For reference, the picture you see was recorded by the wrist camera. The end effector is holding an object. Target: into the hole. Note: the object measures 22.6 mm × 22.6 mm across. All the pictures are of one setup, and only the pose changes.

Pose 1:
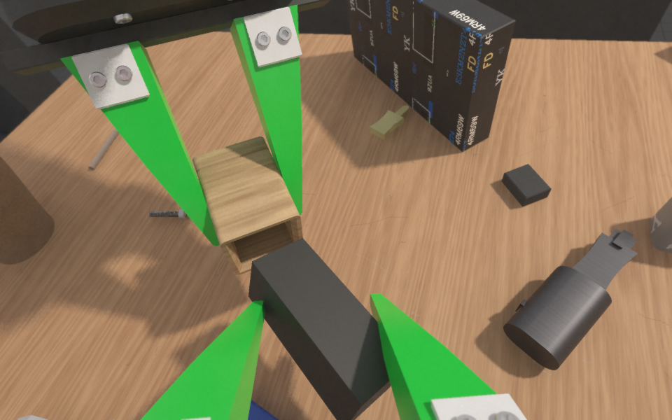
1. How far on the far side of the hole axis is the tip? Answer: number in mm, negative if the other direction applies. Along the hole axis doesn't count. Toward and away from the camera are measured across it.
-2.5
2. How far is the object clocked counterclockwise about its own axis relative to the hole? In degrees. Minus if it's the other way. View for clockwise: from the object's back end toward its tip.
-18
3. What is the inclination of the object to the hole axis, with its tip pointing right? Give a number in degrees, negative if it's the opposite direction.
-15
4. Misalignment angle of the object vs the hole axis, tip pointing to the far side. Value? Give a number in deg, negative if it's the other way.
4
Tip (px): x=275, y=266

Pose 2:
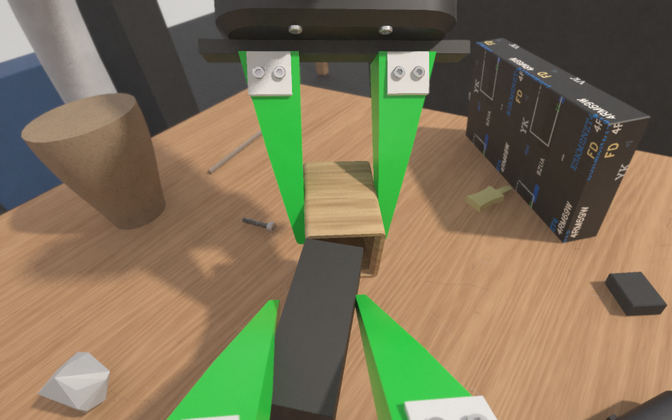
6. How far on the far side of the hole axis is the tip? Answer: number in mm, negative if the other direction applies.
-4.5
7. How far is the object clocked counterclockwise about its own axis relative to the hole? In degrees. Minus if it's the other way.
2
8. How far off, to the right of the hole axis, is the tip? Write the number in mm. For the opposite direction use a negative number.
-4.1
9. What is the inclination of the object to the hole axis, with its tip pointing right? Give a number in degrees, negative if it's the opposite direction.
16
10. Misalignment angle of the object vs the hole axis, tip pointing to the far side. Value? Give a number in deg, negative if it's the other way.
1
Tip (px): x=334, y=259

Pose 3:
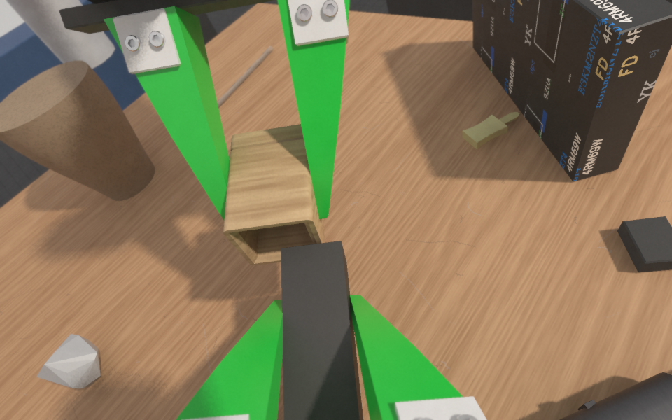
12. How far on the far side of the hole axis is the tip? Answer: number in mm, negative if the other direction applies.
7.0
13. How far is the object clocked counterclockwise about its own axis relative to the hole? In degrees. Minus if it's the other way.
-1
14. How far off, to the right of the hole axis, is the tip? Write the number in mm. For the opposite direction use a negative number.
14.2
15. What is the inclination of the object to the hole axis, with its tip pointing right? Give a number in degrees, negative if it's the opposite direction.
-1
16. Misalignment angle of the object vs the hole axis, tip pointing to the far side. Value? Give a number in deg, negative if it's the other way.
-3
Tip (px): x=315, y=255

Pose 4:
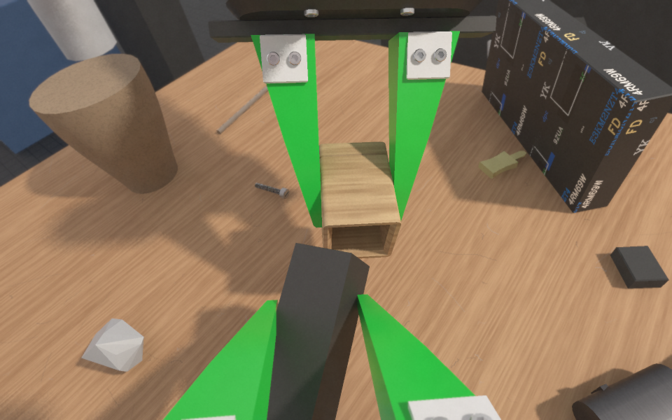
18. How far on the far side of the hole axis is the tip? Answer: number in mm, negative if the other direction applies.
-15.4
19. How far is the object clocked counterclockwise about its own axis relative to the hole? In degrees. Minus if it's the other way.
21
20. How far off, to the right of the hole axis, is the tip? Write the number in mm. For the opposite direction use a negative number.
-11.0
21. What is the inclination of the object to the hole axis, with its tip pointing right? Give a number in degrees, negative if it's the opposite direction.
19
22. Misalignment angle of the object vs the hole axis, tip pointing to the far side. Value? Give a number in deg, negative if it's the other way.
-17
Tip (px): x=334, y=254

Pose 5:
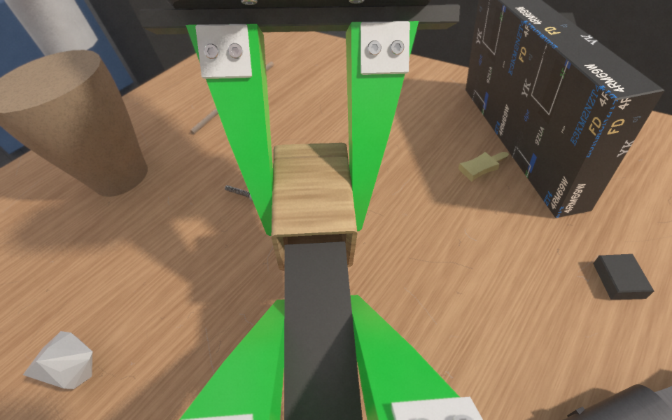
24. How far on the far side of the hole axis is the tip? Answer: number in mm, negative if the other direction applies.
0.0
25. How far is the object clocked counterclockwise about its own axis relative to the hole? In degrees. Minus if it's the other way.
0
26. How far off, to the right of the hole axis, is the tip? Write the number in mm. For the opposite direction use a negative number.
0.0
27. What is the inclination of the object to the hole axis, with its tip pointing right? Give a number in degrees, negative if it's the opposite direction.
0
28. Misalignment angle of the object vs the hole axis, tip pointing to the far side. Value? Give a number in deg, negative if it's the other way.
0
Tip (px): x=315, y=256

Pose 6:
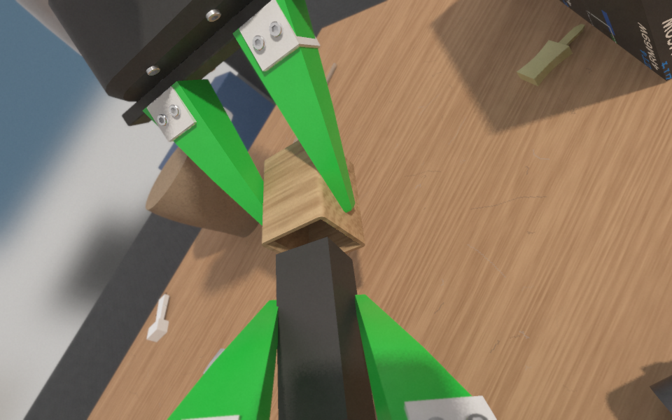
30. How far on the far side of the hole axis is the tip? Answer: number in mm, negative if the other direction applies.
-2.3
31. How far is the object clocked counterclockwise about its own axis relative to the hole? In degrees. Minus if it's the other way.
-9
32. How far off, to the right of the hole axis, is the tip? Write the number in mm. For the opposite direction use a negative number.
-0.1
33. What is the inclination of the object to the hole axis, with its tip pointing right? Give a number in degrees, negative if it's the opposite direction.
-1
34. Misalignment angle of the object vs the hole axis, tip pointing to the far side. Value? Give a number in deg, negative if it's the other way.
1
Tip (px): x=315, y=256

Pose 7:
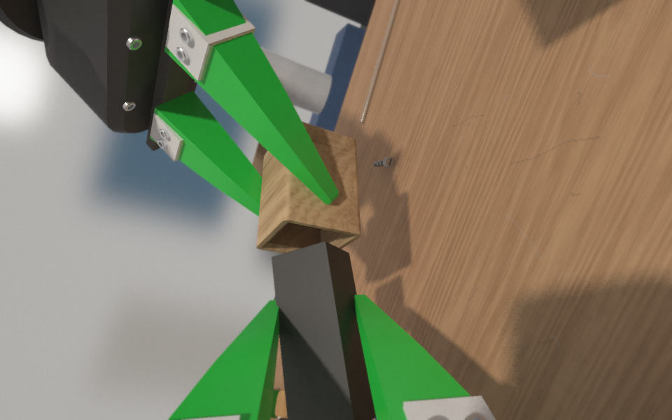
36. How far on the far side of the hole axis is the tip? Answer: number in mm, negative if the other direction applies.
1.0
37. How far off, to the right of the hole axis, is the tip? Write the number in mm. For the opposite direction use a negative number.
2.0
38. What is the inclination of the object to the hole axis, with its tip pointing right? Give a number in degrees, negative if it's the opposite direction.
-8
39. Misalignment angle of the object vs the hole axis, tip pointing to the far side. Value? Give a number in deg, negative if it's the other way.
-4
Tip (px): x=311, y=254

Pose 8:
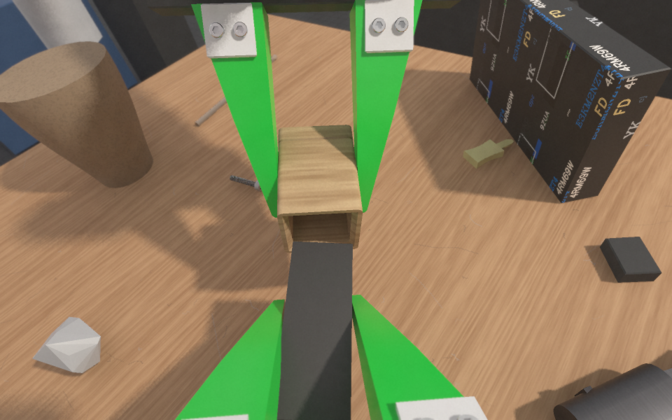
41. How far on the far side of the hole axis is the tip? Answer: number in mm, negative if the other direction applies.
5.0
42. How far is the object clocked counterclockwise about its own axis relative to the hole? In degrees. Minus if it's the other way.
-1
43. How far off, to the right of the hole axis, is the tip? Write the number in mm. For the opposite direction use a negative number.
0.2
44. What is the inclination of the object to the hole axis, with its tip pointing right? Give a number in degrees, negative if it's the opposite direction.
6
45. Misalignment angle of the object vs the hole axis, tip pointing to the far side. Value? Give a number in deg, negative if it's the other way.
3
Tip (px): x=323, y=257
